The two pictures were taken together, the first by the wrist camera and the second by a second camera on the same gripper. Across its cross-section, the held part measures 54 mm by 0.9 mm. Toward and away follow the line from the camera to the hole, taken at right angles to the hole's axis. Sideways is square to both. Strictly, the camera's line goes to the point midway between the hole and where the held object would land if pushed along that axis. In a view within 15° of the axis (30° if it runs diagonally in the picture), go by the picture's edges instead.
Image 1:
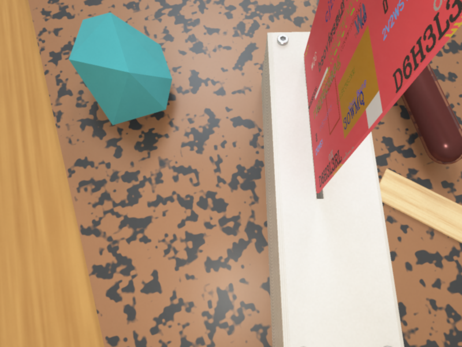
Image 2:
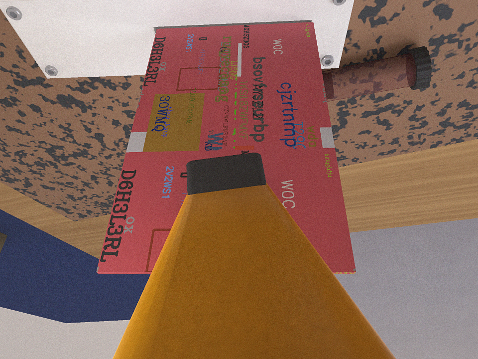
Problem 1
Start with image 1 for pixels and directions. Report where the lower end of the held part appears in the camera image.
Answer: (310,119)

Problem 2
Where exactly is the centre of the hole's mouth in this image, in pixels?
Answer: (313,122)

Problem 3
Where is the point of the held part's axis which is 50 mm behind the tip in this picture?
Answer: (358,9)

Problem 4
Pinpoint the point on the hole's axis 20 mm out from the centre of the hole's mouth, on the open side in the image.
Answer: (327,92)

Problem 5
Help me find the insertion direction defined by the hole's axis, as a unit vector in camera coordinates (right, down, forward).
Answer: [0.01, 0.32, 0.95]

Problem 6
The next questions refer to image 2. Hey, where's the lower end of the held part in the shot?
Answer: (234,26)

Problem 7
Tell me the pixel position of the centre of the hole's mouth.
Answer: (231,27)

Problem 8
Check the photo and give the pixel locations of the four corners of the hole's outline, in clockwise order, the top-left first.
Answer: (153,27), (312,20), (311,26), (155,33)

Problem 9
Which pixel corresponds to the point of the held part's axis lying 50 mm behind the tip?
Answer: (229,138)

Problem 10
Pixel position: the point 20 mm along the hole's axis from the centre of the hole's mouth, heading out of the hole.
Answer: (230,64)

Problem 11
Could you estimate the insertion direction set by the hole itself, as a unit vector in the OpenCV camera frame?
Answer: [0.02, -0.84, 0.54]

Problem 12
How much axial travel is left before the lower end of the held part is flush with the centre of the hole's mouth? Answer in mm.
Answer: 1.2 mm

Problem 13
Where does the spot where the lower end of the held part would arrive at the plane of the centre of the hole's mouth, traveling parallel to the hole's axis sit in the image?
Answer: (234,24)

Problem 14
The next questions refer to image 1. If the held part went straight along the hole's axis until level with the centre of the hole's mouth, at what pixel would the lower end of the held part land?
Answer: (310,120)

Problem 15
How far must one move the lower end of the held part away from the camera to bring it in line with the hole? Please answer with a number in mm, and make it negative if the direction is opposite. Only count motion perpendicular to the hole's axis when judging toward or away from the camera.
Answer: -0.3

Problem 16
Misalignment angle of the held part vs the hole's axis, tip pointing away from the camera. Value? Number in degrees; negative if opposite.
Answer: 0

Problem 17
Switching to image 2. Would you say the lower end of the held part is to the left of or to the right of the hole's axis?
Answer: right
